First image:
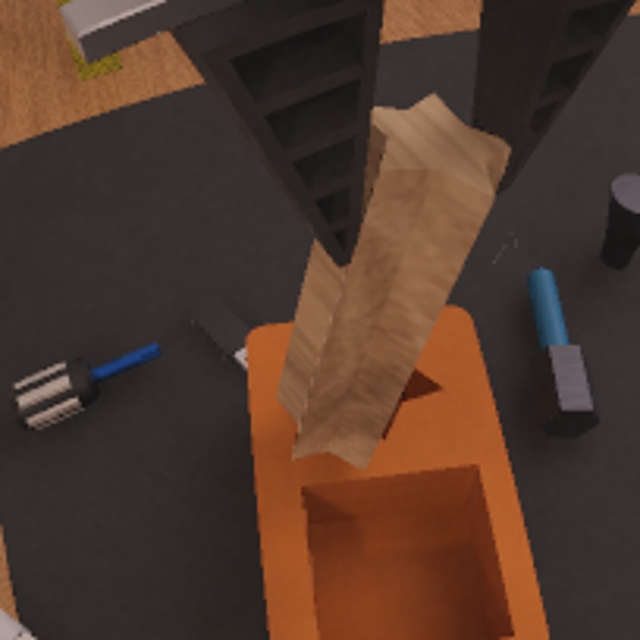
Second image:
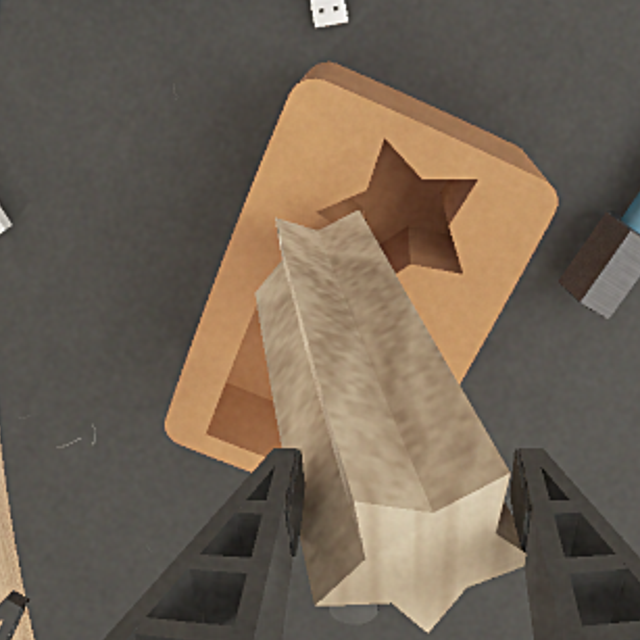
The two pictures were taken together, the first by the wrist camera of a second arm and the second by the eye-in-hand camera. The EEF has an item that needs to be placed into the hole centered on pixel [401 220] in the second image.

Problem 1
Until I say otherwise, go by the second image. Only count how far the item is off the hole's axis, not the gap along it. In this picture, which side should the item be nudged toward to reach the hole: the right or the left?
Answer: It should be nudged toward the right.

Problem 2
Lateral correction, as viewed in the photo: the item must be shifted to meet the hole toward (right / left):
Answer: Right

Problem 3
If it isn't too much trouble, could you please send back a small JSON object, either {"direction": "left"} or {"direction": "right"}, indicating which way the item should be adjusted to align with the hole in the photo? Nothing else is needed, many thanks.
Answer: {"direction": "right"}

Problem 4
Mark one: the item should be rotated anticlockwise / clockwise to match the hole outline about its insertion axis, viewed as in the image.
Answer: clockwise

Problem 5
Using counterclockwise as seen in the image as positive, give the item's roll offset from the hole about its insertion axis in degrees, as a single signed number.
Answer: 25

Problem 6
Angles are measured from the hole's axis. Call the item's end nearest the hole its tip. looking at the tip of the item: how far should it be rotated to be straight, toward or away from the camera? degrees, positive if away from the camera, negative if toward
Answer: +2°

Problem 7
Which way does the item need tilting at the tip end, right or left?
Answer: Right

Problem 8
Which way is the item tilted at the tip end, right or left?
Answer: Left

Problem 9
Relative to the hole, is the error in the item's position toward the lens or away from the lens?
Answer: Away from the lens
